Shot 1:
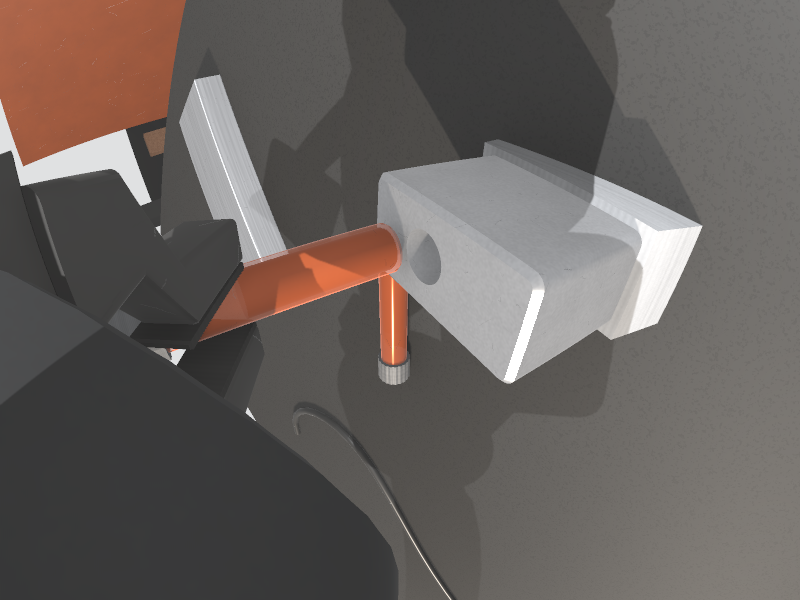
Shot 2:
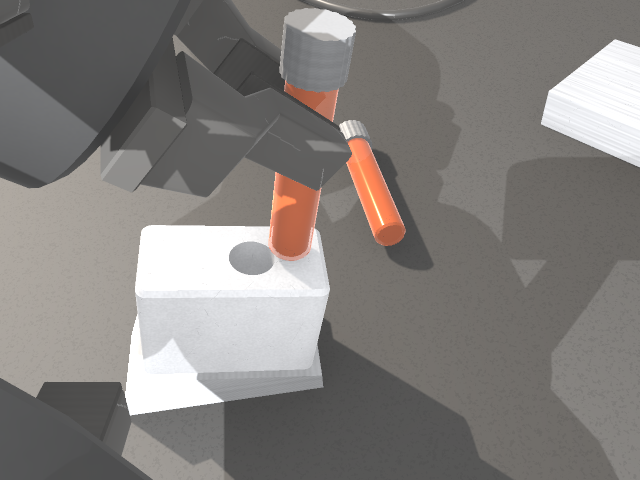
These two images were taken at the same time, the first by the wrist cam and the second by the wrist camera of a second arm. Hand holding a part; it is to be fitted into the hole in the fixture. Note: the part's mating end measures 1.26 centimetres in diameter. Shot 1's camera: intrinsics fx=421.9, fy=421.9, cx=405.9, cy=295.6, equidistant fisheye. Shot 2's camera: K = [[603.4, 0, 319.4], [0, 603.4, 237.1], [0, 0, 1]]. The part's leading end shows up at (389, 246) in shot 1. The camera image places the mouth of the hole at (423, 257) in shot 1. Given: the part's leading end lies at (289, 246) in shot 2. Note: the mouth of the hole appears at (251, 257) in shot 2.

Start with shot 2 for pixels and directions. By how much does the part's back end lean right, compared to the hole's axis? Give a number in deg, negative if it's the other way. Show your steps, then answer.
Leading end at (289, 246)
50 mm back along its center line: (310, 98)
If it were straight, that would be at (311, 100)
The difference has a component of 2.0 px left
At about 4.23 px/mm, that's 2.0 / 4.23 = 0.5 mm
Its back end leans asin(0.5 / 50) = 1° that way, so its leading end points right
Answer: -1
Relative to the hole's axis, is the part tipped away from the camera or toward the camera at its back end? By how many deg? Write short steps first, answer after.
If it were straight, the part would be seen about 44° from end-on
It's seen about 45° from end-on
Its back end leans 45 - 44 = 1° away from the camera, so its leading end points toward the camera
Answer: 1° away
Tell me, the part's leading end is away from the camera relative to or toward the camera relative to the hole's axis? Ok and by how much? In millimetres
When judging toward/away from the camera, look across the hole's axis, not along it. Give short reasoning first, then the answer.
Shot 2: leading end at (289, 246), hole at (251, 257)
Shot 1: leading end at (389, 246), hole at (423, 257)
Let g be the gap along the axis, d the offset away from shot 2's camera, and s the offset to the right in shot 2
s ≈ 10.4 mm
In shot 2 it looks 4.2 mm out along the axis: 0.68 g + 0.73 d - 0.03 s = 4.2
In shot 1 it looks -4.8 mm across the axis (down is positive): 0.67 d - 0.74 s = -4.8
Solving: g = 2.0 mm, d = 4.3 mm
Answer: 4.3 mm away
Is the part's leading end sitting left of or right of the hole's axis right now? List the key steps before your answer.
Leading end at (289, 246), hole at (251, 257)
Gap along the axis ≈ 1.9 mm
Pushed straight in, it lands at (288, 251)
Its miss has a component of 35.7 px right
Scale that way ≈ 3.42 px/mm
Offset = 35.7 / 3.42 = 10.4 mm
Answer: right
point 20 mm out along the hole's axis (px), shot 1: (343, 282)
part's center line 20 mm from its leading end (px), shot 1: (314, 270)
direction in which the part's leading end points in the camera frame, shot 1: [0.83, -0.31, 0.47]
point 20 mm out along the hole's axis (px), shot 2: (256, 206)
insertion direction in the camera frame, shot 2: [-0.14, 0.70, 0.70]
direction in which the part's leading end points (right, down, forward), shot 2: [-0.13, 0.71, 0.69]
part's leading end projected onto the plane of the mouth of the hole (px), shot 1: (396, 244)
